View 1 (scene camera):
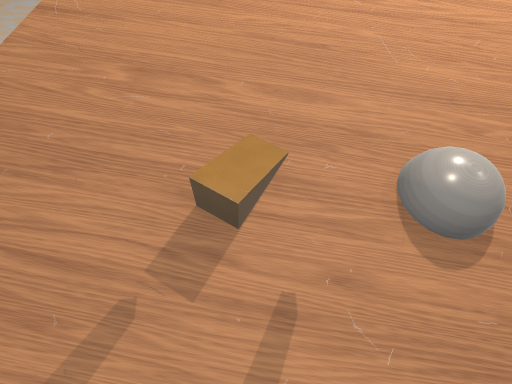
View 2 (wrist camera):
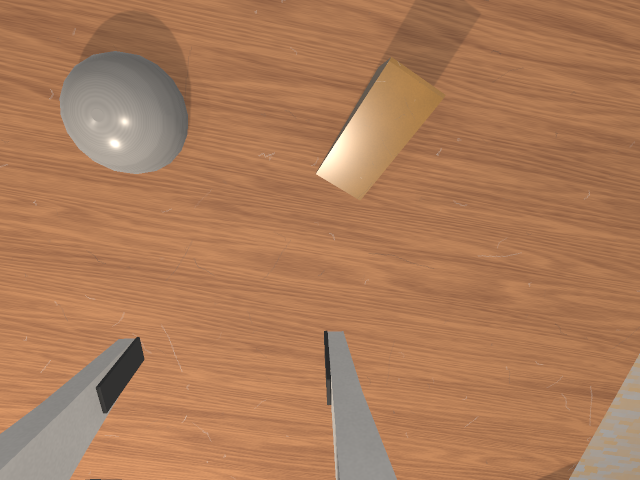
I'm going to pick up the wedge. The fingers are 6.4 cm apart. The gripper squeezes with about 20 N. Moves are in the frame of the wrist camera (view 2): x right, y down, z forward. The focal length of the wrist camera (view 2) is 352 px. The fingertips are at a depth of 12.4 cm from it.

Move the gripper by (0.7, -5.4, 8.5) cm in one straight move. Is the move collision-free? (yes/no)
yes

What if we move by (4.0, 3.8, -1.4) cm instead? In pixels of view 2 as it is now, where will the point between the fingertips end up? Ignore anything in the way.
(350, 479)
